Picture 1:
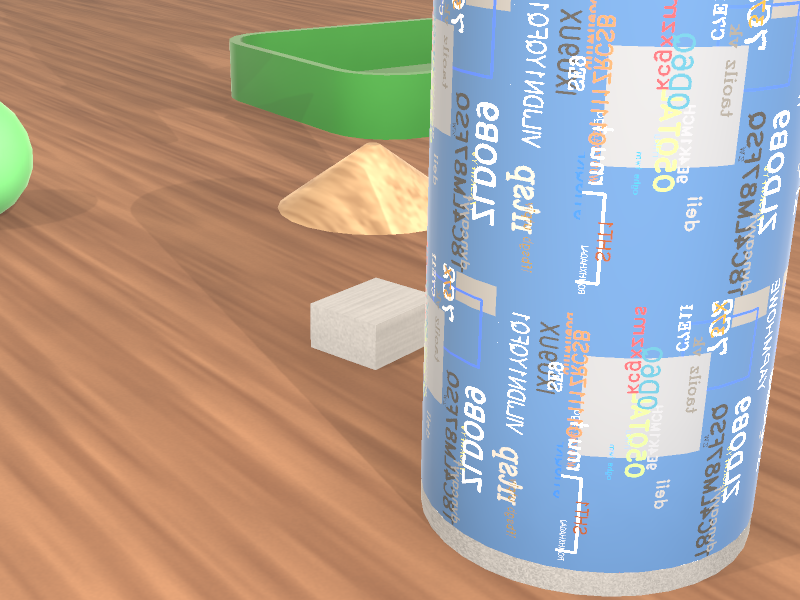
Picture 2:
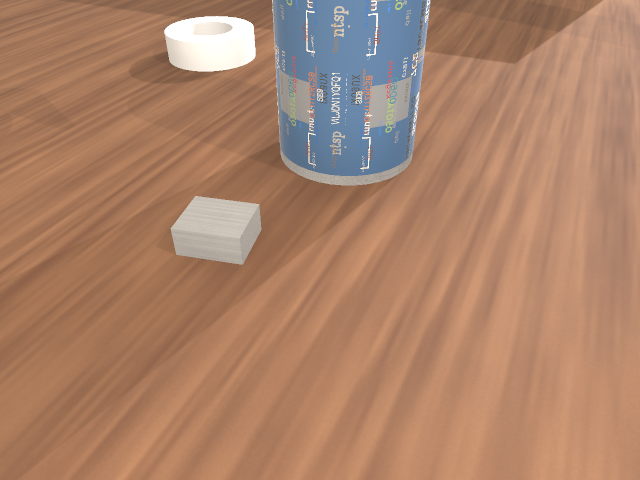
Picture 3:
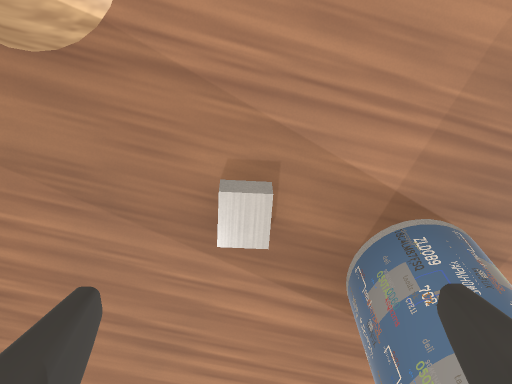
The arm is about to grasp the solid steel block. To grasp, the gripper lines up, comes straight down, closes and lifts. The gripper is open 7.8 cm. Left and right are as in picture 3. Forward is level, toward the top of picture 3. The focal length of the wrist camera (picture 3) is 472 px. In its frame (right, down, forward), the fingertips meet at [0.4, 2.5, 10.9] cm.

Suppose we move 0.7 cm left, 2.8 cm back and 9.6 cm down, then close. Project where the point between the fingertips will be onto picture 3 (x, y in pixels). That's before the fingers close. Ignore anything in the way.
[243, 212]

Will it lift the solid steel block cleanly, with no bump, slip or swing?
Yes.
